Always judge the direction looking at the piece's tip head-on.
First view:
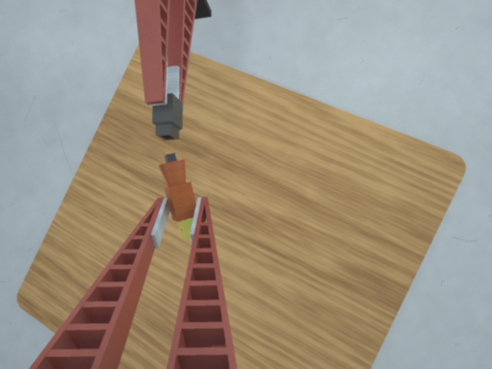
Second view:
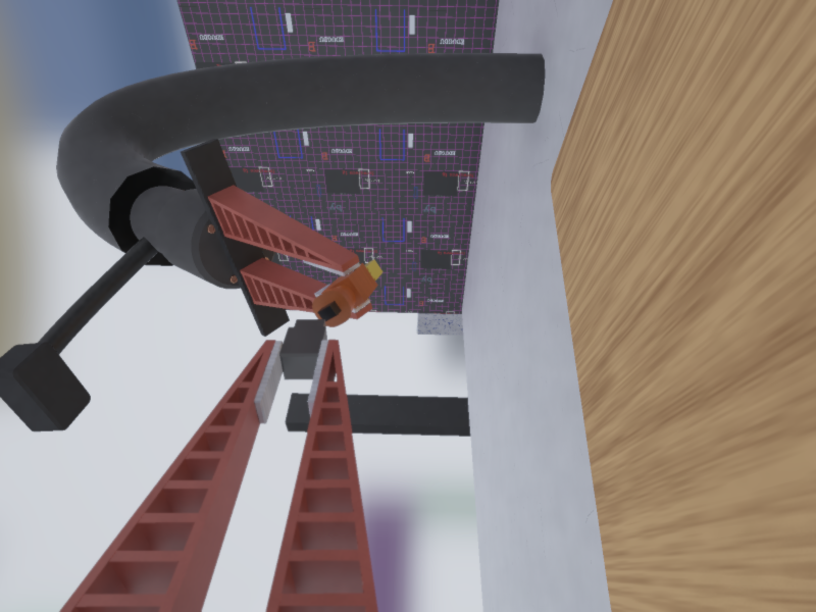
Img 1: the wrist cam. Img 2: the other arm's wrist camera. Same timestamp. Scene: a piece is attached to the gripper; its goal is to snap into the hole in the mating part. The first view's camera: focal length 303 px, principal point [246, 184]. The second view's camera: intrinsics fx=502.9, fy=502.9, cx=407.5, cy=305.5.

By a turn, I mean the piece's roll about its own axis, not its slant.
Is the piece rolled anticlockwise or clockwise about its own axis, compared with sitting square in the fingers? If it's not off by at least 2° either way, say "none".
anticlockwise
